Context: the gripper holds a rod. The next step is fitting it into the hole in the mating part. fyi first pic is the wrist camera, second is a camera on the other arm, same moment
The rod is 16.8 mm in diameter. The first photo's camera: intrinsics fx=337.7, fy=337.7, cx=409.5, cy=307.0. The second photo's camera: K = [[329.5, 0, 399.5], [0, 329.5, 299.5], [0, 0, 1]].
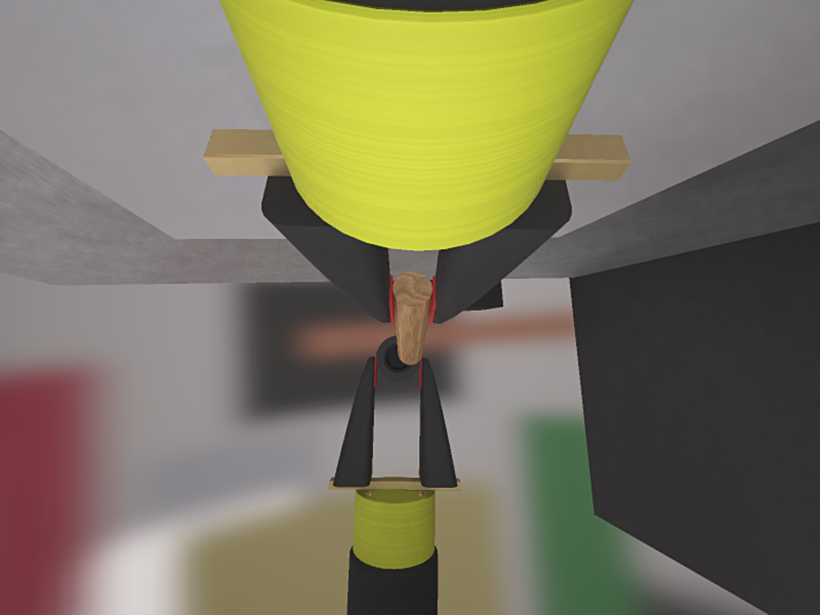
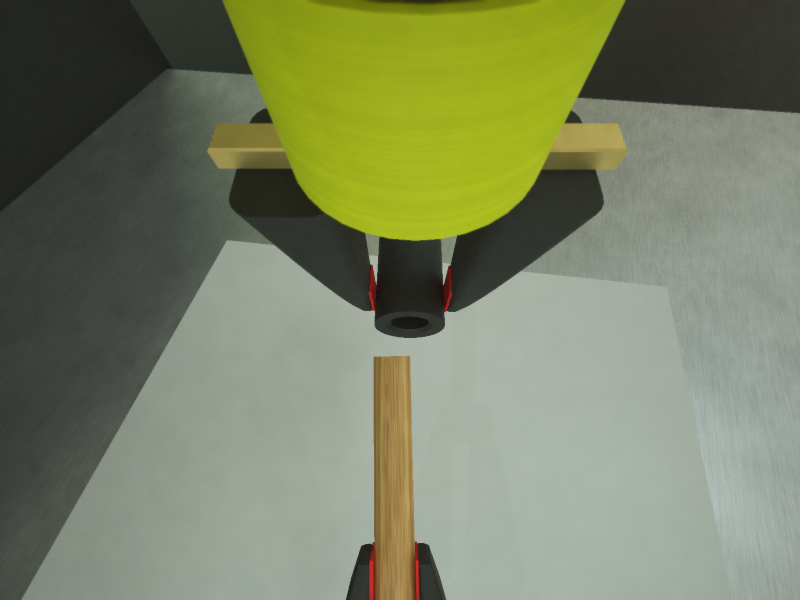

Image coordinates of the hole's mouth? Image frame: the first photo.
(398, 357)

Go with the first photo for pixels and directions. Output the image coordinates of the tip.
(410, 352)

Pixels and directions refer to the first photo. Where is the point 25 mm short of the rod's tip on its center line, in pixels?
(410, 341)

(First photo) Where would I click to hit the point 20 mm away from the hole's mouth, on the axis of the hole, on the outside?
(398, 358)

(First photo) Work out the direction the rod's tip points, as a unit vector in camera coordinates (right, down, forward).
[-0.01, 0.41, 0.91]

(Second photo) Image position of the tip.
(391, 356)

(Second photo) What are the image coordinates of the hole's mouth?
(409, 325)

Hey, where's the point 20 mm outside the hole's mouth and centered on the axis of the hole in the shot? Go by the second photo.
(409, 368)

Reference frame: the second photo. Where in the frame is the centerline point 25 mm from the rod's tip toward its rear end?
(392, 413)

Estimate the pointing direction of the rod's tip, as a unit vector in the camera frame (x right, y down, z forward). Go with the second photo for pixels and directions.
[-0.02, -0.98, 0.17]

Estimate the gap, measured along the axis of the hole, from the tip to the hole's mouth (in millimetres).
13.4

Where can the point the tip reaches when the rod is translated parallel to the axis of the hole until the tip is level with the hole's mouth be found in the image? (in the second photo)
(392, 328)

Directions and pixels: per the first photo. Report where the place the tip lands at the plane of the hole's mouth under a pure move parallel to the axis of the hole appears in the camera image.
(409, 352)

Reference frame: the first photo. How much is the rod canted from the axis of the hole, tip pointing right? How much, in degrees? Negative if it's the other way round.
2

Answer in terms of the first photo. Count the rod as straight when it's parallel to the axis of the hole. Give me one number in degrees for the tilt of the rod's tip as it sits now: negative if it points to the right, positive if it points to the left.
-2°

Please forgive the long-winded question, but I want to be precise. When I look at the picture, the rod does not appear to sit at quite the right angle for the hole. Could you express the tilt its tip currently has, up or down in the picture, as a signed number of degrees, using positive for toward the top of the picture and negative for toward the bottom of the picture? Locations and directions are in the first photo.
-16°

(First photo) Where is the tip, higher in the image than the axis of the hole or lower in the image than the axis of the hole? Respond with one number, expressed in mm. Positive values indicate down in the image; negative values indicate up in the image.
-3.8

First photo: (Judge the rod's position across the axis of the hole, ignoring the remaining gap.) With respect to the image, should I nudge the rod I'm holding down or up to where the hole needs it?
down

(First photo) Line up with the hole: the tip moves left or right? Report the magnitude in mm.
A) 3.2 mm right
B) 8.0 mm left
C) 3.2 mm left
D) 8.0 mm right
B

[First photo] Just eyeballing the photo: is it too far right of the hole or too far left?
It's too far right.
